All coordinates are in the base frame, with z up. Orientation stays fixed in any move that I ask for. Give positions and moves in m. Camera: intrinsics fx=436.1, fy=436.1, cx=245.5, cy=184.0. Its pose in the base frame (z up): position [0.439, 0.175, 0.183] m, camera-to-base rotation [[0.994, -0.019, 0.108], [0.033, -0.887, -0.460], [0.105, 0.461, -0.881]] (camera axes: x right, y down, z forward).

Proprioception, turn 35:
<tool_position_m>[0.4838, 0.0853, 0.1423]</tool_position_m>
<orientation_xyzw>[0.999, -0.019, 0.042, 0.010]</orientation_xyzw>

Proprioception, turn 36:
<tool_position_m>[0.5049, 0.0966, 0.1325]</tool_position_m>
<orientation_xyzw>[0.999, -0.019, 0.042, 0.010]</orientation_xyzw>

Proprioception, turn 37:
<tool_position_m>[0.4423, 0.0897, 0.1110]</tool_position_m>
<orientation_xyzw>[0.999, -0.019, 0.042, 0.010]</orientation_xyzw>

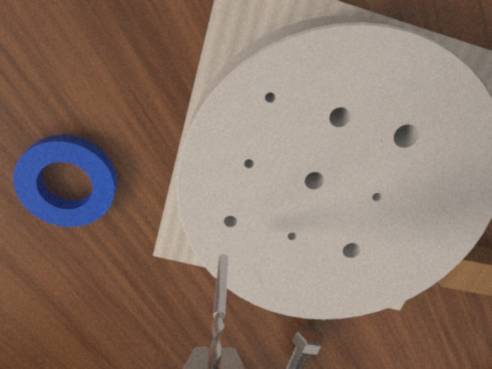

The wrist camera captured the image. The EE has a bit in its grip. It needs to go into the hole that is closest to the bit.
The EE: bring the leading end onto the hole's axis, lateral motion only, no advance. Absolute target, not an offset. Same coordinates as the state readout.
[0.4442, 0.0938, 0.1111]
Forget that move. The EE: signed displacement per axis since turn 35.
[-0.0415, 0.0044, -0.0313]
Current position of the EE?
[0.4423, 0.0897, 0.1110]
